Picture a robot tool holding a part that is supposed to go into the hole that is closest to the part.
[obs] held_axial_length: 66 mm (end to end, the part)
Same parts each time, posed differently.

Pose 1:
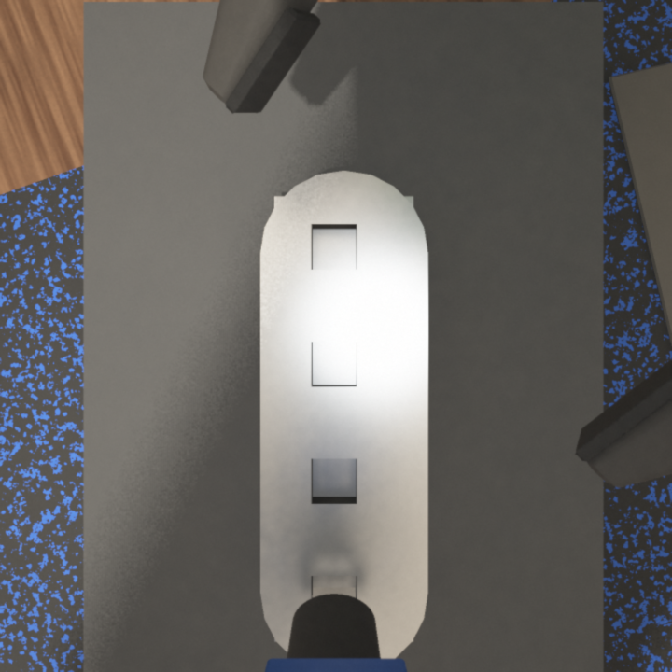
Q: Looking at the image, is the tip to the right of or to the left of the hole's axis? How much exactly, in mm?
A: 0.0 mm
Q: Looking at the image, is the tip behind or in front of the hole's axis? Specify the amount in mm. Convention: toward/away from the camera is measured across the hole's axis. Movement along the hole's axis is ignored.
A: 0.0 mm
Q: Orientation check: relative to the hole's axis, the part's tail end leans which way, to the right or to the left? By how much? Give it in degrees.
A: 0°
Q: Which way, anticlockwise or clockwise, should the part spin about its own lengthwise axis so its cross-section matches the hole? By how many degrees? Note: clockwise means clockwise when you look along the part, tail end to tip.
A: 0°
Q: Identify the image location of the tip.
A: (334, 607)
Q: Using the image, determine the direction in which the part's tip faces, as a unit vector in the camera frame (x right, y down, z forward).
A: [0.00, 0.00, 1.00]

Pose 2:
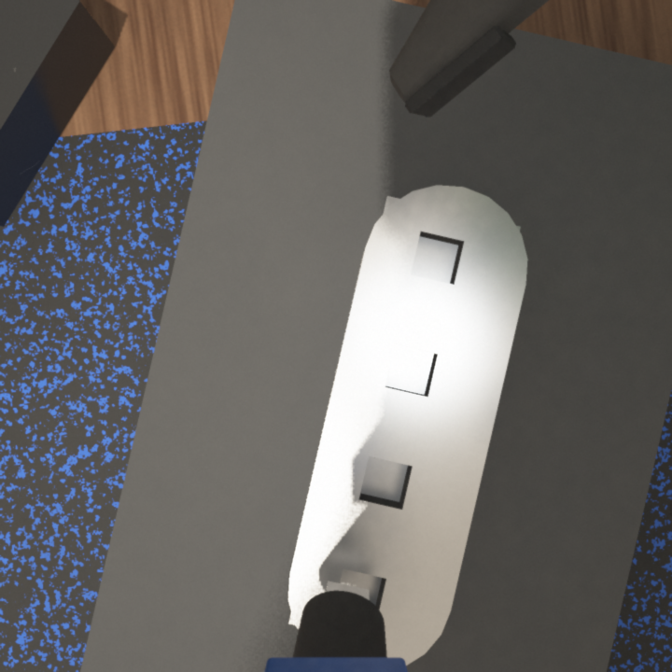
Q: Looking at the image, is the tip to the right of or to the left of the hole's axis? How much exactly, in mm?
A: 2.9 mm left
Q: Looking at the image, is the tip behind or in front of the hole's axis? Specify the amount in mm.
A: 0.9 mm in front
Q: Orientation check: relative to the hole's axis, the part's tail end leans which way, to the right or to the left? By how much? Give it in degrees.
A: 2° left
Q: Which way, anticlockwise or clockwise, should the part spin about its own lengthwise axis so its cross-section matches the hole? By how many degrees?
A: 2° clockwise
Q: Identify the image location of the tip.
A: (344, 604)
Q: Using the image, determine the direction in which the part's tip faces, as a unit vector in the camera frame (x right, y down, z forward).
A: [0.04, -0.01, 1.00]

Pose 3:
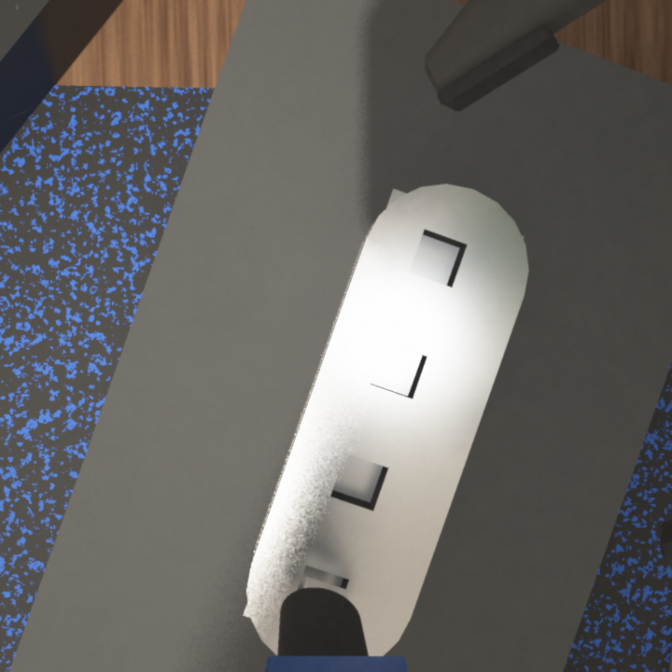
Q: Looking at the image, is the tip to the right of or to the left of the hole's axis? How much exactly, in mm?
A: 0.2 mm left
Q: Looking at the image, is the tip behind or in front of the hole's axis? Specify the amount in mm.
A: 0.3 mm behind
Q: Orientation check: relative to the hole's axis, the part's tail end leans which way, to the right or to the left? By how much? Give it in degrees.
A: 0°
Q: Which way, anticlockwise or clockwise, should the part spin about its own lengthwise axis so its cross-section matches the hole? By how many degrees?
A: 0°
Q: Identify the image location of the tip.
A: (319, 602)
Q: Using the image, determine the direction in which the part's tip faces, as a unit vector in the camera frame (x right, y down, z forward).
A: [-0.05, -0.02, 1.00]

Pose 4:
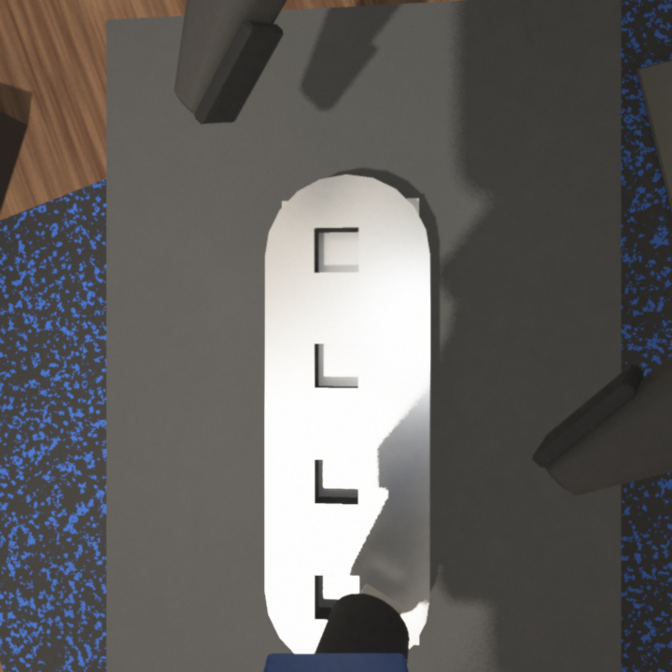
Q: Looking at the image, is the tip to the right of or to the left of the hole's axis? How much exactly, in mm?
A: 7.2 mm right
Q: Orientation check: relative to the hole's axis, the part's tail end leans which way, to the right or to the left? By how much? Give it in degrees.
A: 2° left
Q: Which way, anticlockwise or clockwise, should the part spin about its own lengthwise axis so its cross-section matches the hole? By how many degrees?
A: 29° anticlockwise
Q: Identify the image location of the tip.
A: (373, 611)
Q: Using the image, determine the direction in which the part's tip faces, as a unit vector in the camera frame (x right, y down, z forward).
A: [0.14, 0.01, 0.99]
